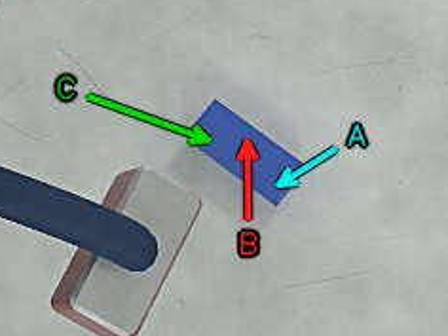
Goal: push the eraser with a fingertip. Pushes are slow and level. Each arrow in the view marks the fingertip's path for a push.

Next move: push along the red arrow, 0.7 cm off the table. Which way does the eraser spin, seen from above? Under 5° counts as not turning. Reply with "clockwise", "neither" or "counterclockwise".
counterclockwise
